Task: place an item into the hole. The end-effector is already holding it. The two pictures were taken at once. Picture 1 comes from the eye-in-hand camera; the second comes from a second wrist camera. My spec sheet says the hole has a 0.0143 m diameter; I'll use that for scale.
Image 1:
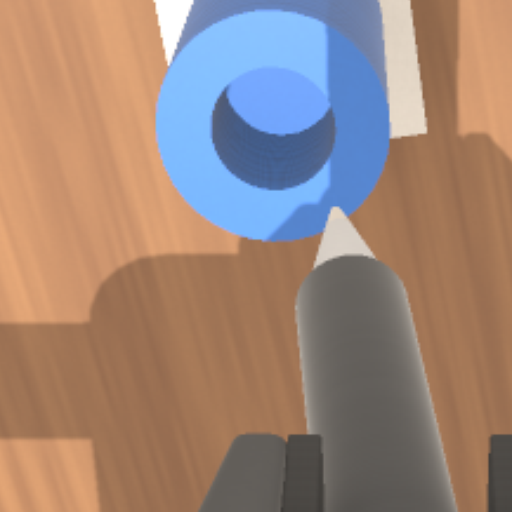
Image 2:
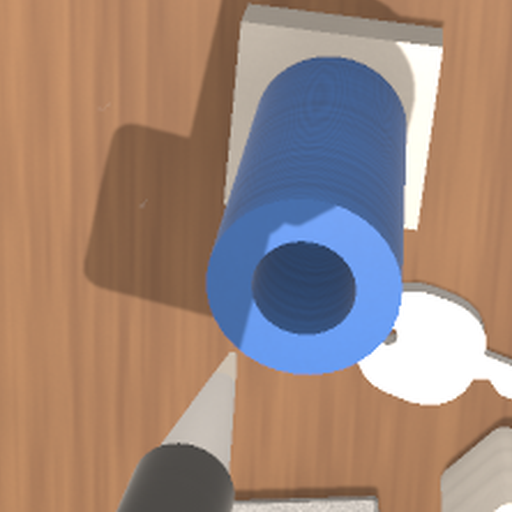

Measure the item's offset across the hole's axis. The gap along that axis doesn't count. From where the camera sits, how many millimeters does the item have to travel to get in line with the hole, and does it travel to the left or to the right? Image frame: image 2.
7.1 mm, to the right
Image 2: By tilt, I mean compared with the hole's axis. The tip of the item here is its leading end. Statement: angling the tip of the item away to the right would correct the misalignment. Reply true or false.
false
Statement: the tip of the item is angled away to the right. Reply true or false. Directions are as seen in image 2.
true
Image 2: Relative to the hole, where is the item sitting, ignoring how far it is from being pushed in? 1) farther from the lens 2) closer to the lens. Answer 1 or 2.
2
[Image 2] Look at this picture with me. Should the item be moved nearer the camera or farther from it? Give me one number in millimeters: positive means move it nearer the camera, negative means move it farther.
-2.9 mm
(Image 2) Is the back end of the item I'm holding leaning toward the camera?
Yes.
